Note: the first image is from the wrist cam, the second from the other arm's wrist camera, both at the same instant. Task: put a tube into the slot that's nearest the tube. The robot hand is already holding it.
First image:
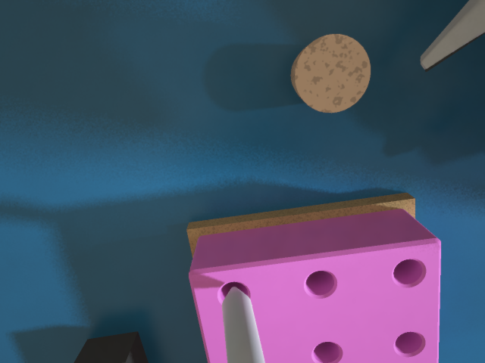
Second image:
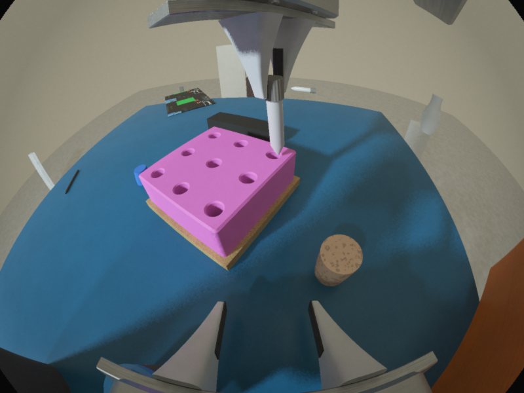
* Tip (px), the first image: [234, 289]
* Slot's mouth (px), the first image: [234, 295]
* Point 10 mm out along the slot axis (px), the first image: [233, 312]
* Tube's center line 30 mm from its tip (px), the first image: [244, 351]
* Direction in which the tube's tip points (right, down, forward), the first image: [-0.12, -0.29, 0.95]
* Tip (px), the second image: [278, 153]
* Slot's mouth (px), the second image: [273, 154]
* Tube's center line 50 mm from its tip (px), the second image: [273, 90]
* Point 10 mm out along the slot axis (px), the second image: [273, 143]
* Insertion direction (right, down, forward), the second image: [0.03, 0.71, 0.71]
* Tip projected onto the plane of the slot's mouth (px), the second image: [278, 156]
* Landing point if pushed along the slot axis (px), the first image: [234, 285]

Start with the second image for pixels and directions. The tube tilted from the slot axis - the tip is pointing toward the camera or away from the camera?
Away

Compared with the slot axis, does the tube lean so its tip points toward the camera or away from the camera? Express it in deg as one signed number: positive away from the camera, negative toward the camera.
5.5

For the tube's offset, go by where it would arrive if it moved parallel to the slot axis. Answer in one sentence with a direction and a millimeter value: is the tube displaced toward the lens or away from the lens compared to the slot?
It is displaced 2.8 mm toward the lens.

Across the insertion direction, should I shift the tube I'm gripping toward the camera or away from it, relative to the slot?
I should shift it away from the camera.

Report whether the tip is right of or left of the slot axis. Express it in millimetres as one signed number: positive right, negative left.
3.3
